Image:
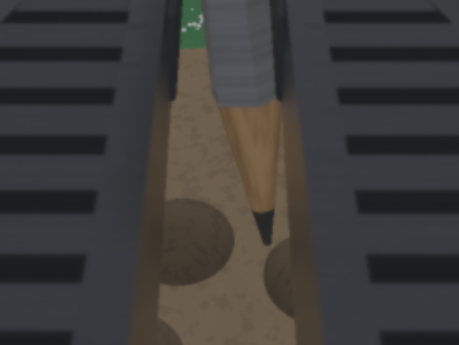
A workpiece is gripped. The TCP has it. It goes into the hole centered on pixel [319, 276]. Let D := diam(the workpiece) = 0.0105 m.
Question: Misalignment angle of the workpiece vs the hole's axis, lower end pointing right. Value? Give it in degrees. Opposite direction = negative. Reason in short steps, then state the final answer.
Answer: Lower end at [267, 243]
20 mm back along its center line: [249, 91]
If it were straight, that would be at [269, 118]
The difference has a component of 23.0 px left
At about 7.86 px/mm, that's 23.0 / 7.86 = 2.9 mm
Its rear end leans asin(2.9 / 20) = 8° that way, so its lower end points right
Final answer: 8

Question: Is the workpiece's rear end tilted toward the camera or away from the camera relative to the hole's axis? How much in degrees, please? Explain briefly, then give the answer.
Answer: If it were straight, the workpiece would be seen about 44° from end-on
It's seen about 63° from end-on
Its rear end leans 63 - 44 = 19° away from the camera, so its lower end points toward the camera
Final answer: Away, 19°

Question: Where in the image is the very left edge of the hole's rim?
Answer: [263, 272]

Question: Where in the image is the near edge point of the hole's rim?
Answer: [319, 326]

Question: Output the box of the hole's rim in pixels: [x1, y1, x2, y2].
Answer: [263, 231, 375, 326]

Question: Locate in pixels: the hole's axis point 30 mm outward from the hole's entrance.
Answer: [326, 88]

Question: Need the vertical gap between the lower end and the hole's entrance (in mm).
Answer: 5.3 mm

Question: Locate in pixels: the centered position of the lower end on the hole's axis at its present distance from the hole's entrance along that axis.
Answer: [320, 245]

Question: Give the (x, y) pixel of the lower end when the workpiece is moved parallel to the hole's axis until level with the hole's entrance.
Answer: [266, 275]

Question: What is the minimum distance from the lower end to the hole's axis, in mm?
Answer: 6.9 mm
